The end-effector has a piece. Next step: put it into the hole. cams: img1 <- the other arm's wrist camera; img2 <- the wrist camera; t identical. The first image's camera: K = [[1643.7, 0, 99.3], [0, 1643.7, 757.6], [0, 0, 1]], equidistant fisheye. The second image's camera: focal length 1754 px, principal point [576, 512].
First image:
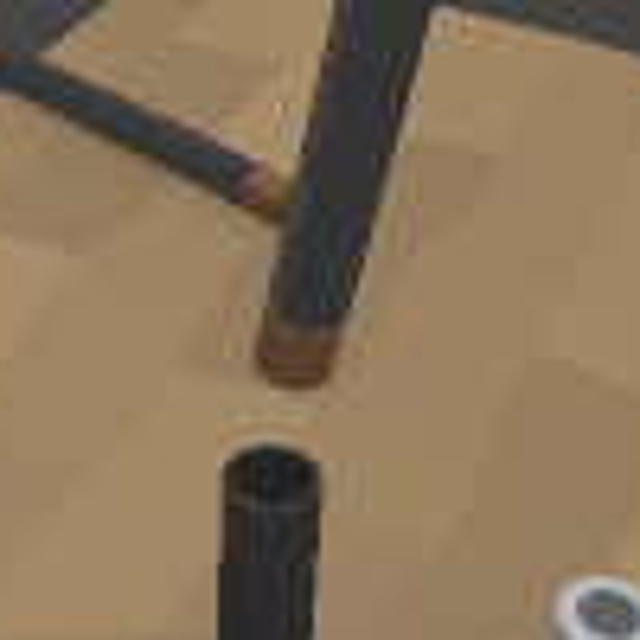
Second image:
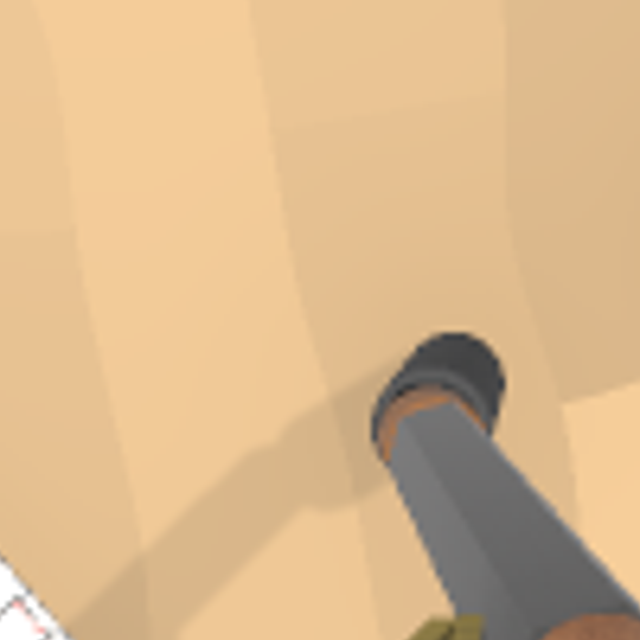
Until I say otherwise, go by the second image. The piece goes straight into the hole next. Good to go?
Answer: Not yet. Tilt the piece's back end 10.0° left, pivoting on its leading end. Move the piece 1.0 mm left and 2.0 mm down in the image. Then push it straight in.
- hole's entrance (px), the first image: [272, 476]
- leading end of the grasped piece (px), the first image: [291, 368]
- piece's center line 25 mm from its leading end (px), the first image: [329, 221]
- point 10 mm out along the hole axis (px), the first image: [274, 420]
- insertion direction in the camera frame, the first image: [0.04, 0.63, 0.78]
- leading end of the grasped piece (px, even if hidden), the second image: [428, 436]
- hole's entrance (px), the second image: [431, 428]
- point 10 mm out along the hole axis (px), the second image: [424, 442]
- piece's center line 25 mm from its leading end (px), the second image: [453, 474]
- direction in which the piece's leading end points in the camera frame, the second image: [-0.18, -0.19, 0.97]
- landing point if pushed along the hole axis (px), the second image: [440, 412]
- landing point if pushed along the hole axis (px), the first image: [286, 471]

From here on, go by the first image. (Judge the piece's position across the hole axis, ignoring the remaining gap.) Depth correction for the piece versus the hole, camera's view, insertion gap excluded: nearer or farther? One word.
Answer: nearer

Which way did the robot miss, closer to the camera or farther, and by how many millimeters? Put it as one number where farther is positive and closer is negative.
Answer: +1.1 mm
